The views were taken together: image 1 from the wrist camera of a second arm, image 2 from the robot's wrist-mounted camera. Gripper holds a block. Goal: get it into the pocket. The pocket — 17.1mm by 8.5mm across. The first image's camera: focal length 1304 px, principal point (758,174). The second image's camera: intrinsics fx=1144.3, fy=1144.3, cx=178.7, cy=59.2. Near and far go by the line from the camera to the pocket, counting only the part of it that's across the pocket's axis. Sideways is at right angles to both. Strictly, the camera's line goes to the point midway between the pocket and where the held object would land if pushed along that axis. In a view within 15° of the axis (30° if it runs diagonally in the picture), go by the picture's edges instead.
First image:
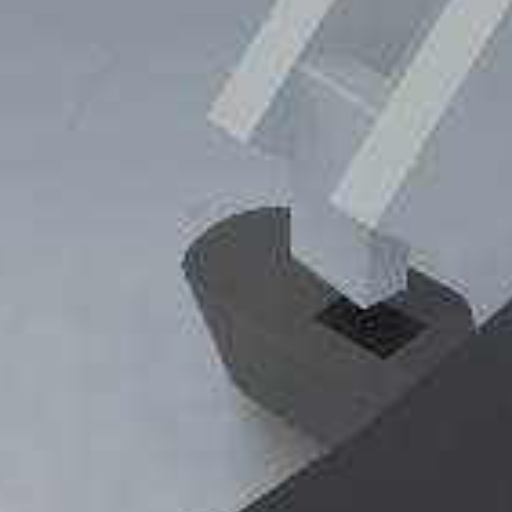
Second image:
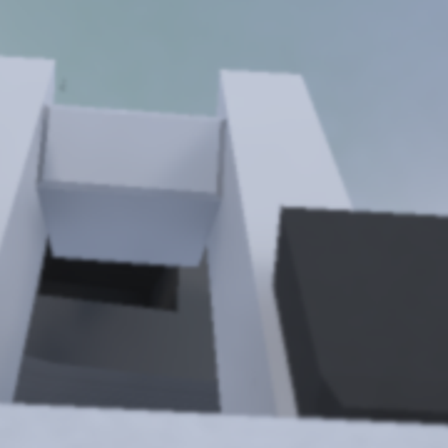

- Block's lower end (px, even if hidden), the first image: (347,273)
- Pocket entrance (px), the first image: (369,321)
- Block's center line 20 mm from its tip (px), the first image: (355,160)
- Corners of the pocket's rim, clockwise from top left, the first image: (310,317), (354,286), (428,326), (384,360)
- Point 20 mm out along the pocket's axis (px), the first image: (334,218)
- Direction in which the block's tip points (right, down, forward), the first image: [-0.22, 0.82, 0.52]
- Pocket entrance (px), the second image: (110,270)
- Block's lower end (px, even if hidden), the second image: (128,229)
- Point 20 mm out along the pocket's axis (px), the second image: (147,199)
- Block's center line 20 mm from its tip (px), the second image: (130,186)
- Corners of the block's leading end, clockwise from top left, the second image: (65,196), (195,206), (192,262), (60,252)
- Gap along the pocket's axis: 10 mm
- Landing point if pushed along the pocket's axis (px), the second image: (110,263)
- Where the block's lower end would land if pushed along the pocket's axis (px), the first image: (364,325)

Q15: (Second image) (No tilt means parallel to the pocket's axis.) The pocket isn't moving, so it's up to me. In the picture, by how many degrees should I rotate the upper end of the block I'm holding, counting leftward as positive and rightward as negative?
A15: -5°

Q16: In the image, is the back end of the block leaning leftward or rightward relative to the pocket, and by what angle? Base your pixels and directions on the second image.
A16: Leftward, 5°

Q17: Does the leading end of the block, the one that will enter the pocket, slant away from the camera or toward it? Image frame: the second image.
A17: away

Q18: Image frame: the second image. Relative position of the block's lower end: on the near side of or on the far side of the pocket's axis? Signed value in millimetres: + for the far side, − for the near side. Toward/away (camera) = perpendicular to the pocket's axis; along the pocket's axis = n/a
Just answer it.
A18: 1
